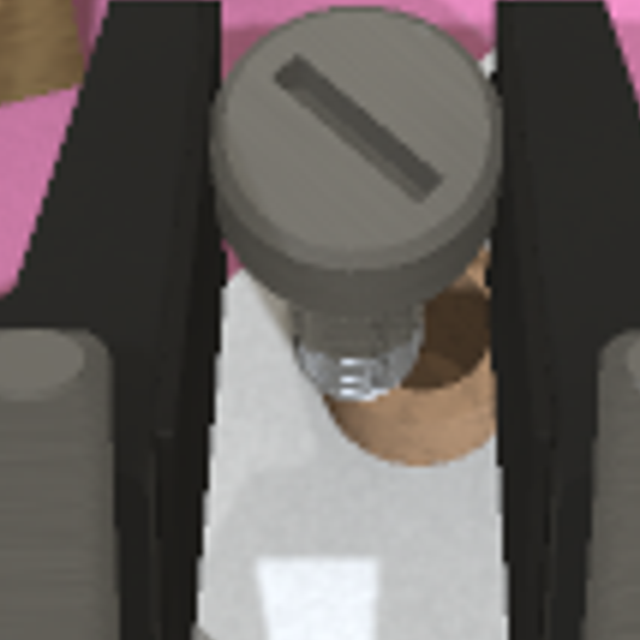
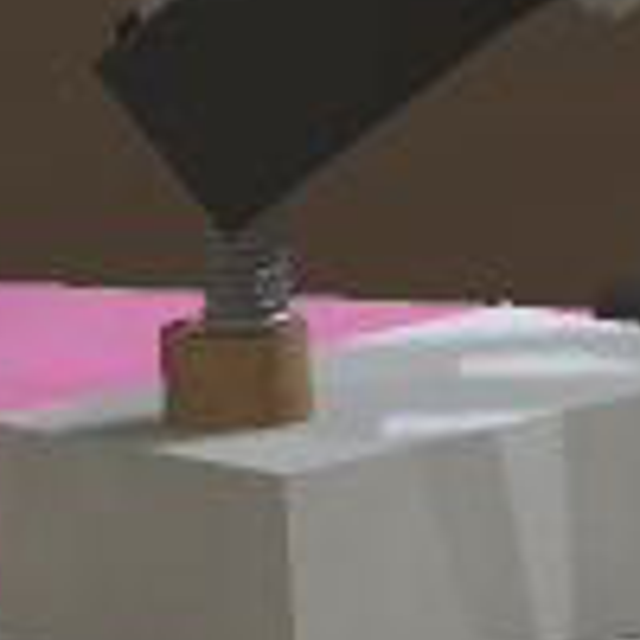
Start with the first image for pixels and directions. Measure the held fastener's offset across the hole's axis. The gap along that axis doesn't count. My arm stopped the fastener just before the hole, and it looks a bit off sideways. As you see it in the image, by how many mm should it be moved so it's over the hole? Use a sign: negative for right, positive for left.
-4.1 mm

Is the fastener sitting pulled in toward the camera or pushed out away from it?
Pulled in toward the camera, 1.8 mm.
